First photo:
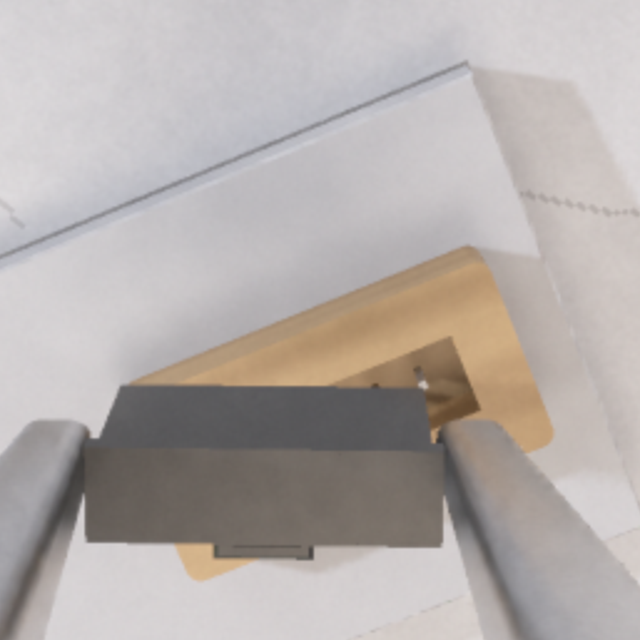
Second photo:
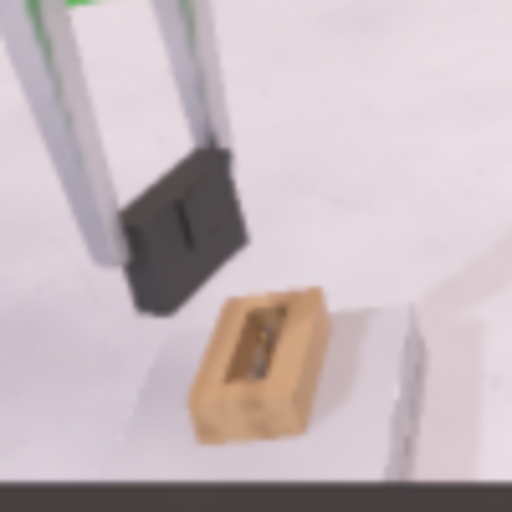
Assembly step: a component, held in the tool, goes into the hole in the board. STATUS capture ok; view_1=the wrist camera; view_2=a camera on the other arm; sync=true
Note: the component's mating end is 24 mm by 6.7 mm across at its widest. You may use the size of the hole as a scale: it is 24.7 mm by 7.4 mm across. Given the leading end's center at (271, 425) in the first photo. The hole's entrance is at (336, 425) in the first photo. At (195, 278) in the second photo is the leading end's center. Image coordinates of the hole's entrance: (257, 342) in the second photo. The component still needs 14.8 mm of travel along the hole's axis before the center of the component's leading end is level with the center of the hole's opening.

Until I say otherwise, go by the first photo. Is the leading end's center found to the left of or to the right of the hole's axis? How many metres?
0.005 m left

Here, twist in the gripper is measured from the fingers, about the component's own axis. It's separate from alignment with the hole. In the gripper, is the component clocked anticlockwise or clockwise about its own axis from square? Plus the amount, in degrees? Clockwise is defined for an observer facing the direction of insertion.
0 deg

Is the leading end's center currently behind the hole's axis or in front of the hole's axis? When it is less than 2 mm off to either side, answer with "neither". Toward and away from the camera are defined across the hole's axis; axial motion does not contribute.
In front

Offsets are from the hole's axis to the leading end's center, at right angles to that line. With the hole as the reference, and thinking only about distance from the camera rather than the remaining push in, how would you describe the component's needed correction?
Further from the camera

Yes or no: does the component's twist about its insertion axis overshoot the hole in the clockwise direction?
Yes

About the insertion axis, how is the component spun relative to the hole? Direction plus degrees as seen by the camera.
CW 23°
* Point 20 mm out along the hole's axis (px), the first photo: (345, 498)
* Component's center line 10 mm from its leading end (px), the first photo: (267, 465)
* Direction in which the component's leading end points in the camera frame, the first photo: [0.04, -0.26, 0.97]
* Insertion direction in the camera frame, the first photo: [0.00, -0.24, 0.97]
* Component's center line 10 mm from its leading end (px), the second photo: (180, 224)
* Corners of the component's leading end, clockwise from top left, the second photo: (137, 315), (218, 240), (250, 242), (170, 319)
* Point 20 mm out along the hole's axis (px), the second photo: (229, 234)
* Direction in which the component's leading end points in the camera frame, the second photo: [0.25, 0.89, 0.37]
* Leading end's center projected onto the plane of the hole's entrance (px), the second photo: (216, 357)
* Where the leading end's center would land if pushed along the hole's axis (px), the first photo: (271, 377)

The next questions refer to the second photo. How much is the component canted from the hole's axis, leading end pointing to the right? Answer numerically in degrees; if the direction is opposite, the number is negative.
1
